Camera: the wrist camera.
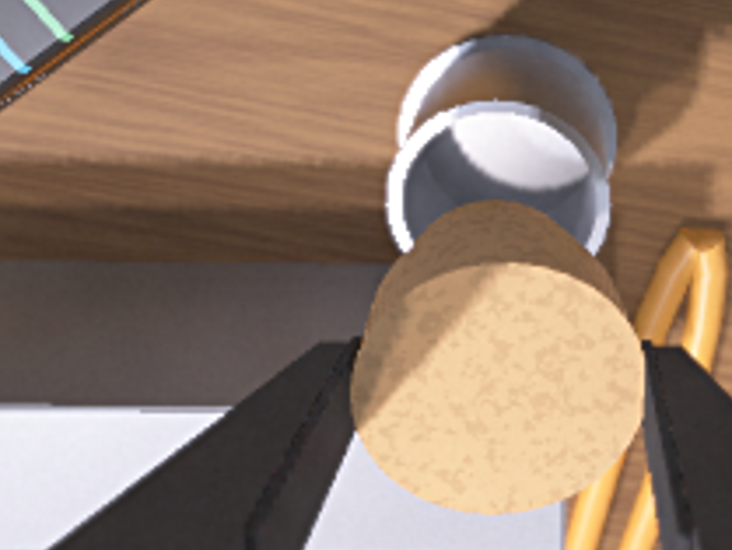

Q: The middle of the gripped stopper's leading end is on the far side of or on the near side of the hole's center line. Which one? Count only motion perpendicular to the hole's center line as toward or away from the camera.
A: Near side
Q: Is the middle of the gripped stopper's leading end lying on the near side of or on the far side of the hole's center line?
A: Near side
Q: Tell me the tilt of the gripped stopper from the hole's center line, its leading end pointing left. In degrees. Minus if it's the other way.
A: 5
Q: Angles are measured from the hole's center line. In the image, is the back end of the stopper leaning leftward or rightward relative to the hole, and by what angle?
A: Rightward, 5°
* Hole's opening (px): (499, 205)
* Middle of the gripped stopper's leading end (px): (493, 279)
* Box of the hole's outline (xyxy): [401, 113, 597, 291]
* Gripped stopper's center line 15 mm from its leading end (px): (498, 348)
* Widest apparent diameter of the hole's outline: 197 px
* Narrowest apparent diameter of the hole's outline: 177 px
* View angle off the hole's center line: 25°
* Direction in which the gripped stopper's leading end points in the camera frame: [-0.10, -0.37, 0.92]
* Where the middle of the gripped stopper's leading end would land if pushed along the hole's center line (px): (504, 193)
